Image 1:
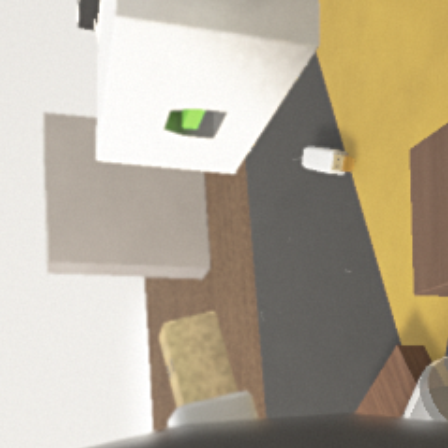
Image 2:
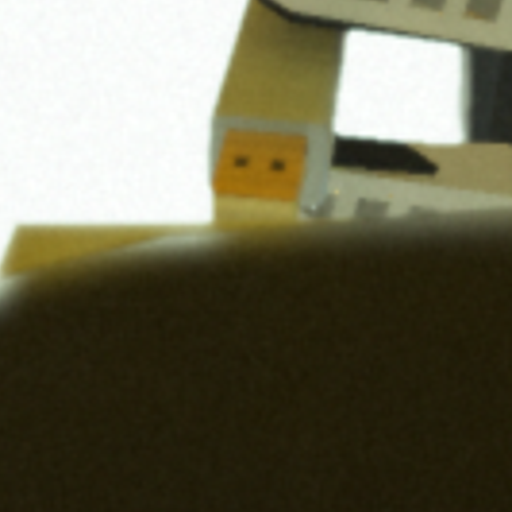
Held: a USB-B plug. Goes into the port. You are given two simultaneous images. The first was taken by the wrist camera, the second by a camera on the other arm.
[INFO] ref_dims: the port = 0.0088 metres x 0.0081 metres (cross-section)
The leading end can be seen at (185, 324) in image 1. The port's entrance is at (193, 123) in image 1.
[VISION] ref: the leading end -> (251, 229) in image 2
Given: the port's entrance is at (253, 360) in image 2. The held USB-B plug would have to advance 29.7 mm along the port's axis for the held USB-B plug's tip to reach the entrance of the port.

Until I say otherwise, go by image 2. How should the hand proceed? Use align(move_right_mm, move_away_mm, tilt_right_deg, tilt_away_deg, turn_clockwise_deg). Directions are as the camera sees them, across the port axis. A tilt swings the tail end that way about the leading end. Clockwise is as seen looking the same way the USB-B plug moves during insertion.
align(-0.6, -1.3, -10, 13, 2)
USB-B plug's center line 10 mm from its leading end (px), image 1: (203, 392)
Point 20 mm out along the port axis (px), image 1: (193, 259)
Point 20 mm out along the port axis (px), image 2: (246, 256)
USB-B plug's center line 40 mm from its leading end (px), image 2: (294, 39)
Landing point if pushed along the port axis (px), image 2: (262, 376)
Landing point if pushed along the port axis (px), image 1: (186, 120)

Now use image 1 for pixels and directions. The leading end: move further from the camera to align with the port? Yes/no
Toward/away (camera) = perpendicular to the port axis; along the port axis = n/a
Yes
